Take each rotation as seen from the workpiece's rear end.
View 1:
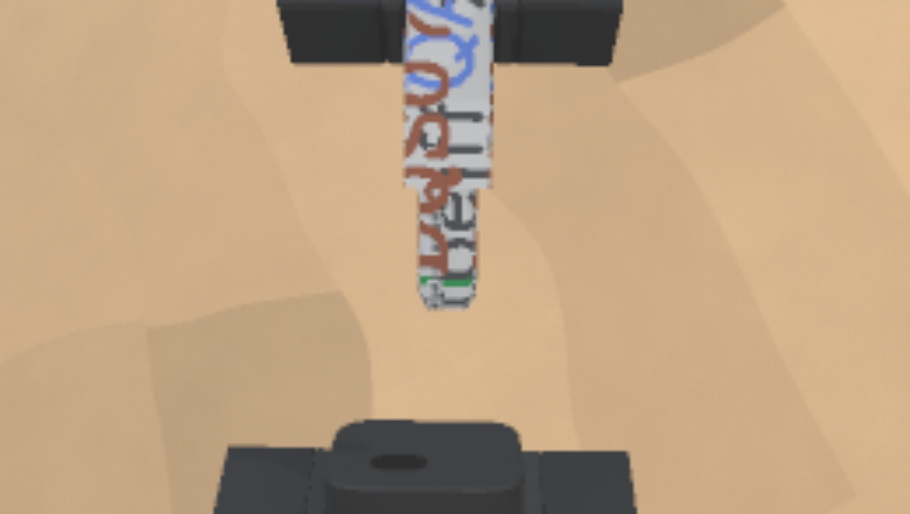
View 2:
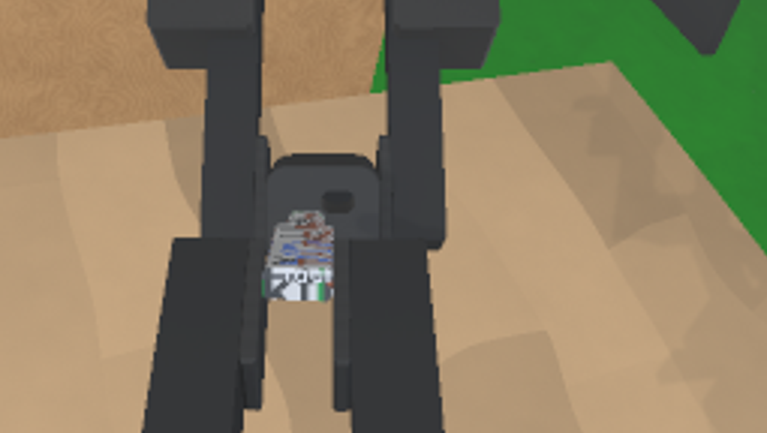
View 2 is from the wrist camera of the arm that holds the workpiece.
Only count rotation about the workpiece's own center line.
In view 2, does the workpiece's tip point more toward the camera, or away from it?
Away
